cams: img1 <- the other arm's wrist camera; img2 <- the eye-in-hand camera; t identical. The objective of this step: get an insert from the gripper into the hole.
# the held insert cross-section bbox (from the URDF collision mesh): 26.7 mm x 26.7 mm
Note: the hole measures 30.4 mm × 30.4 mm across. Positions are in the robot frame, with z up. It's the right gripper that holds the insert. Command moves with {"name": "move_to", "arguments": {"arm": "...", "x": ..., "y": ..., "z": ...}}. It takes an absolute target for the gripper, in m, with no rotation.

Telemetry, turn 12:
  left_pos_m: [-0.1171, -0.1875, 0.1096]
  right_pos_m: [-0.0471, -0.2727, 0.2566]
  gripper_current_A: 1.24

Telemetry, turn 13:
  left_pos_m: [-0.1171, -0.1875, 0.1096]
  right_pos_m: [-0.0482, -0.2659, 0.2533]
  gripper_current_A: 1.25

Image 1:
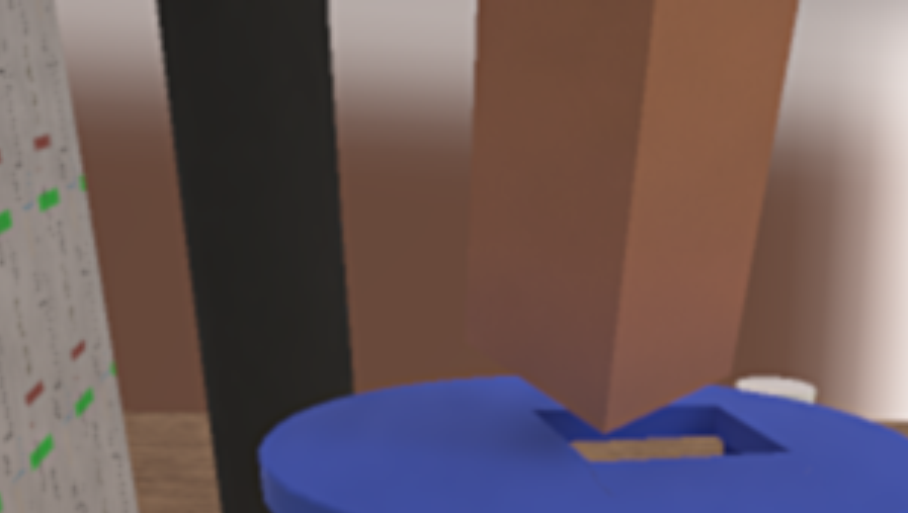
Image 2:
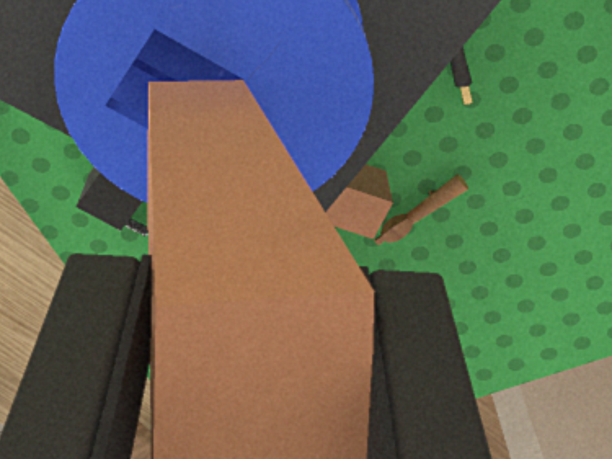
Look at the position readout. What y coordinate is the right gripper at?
-0.2659 m
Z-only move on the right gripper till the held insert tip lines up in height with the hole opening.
{"name": "move_to", "arguments": {"arm": "right", "x": -0.0482, "y": -0.2659, "z": 0.2425}}
